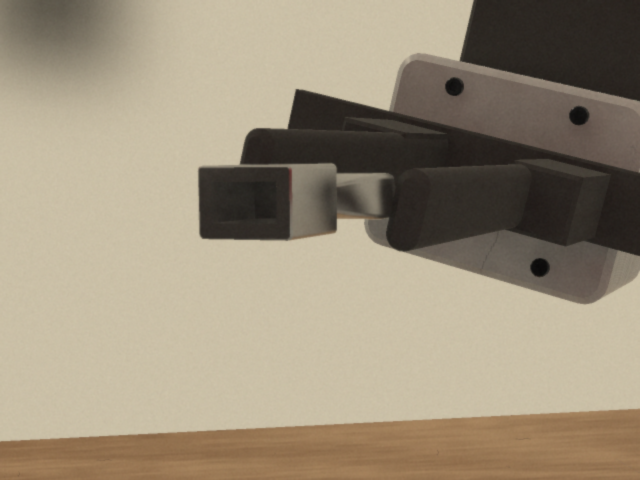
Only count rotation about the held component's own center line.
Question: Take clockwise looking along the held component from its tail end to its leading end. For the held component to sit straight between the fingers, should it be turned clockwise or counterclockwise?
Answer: counterclockwise
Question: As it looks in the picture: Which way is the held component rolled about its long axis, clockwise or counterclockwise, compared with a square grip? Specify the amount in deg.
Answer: 14.4 degrees counterclockwise
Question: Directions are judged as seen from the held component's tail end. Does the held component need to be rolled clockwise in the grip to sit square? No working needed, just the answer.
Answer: no
